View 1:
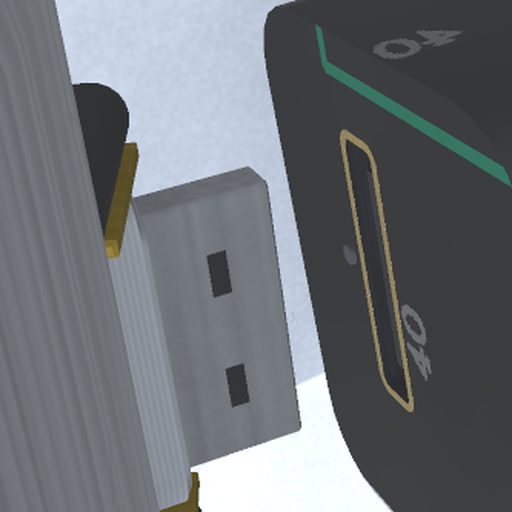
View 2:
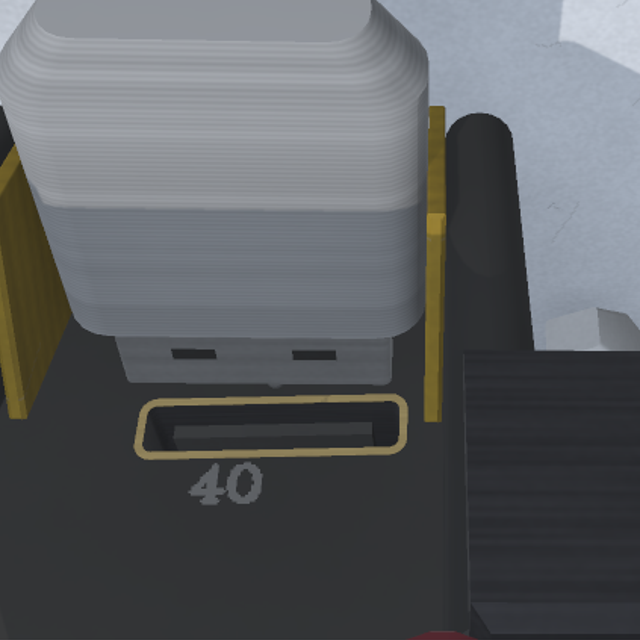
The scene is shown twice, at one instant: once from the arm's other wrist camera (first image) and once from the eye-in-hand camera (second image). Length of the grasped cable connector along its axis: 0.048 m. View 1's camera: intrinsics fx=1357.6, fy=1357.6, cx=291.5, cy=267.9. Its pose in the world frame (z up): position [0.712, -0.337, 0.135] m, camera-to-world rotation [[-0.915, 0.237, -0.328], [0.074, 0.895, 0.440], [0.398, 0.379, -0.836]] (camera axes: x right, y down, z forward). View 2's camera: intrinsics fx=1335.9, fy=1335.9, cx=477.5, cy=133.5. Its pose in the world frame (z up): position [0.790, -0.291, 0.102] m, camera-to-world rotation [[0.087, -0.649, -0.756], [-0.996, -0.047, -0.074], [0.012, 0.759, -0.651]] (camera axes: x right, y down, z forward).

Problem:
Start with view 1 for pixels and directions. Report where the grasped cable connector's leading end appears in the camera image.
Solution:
(276, 302)
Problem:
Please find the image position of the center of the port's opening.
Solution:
(378, 275)
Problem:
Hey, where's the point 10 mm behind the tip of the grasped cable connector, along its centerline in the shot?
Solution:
(171, 334)
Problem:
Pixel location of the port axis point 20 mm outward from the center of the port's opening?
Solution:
(172, 353)
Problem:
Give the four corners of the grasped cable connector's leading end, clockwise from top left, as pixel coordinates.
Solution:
(248, 163), (268, 180), (303, 432), (284, 409)
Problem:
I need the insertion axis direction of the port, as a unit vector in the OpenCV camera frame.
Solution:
[0.90, -0.33, 0.28]
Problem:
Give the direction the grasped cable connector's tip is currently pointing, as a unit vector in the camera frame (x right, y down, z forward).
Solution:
[0.92, -0.28, 0.29]
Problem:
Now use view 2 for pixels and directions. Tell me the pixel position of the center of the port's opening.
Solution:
(272, 426)
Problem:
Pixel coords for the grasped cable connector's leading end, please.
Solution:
(261, 364)
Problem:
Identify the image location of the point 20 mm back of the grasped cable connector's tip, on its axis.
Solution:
(241, 241)
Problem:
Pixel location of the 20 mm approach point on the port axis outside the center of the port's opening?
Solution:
(241, 319)
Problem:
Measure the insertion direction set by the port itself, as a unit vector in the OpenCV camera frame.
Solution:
[0.02, 0.65, 0.76]
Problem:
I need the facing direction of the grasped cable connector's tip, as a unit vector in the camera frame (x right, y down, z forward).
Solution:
[-0.04, 0.66, 0.75]
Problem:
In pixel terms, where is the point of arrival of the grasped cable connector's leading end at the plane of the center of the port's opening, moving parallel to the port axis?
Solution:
(274, 411)
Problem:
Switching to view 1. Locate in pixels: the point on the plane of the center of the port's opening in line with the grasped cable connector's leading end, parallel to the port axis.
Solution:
(369, 267)
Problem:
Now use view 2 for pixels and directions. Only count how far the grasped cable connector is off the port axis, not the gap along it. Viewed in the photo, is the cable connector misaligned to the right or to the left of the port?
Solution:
Right
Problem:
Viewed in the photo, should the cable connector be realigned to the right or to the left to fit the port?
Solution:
Left
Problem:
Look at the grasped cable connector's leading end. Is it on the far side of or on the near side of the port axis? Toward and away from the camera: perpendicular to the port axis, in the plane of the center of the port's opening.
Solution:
Far side
